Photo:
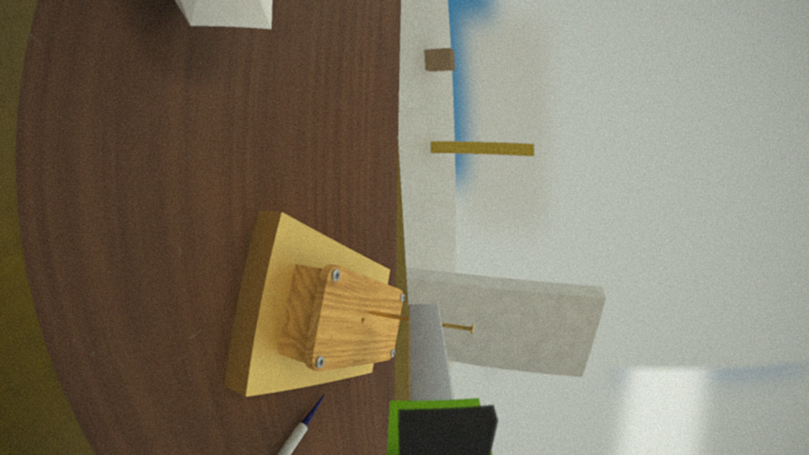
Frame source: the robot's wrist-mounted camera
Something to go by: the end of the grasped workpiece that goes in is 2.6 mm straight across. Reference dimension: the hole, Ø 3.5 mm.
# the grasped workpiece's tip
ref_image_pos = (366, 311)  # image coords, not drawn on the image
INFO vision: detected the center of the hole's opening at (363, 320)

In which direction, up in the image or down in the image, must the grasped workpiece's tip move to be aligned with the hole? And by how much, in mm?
5.7 mm down
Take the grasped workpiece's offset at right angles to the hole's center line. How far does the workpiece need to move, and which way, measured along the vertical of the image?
5.7 mm toward the bottom
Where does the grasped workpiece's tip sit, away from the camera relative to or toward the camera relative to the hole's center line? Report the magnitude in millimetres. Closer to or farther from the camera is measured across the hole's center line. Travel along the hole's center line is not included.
2.5 mm away
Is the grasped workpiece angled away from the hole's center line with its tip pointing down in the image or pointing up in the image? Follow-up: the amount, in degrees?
0°
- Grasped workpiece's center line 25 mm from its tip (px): (405, 318)
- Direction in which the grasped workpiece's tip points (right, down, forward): [-0.93, -0.08, 0.35]
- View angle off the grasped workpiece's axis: 65°
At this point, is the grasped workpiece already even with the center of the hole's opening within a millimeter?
Yes
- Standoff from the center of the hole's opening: 0.2 mm
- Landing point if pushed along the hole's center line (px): (366, 311)
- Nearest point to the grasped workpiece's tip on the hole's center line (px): (363, 320)
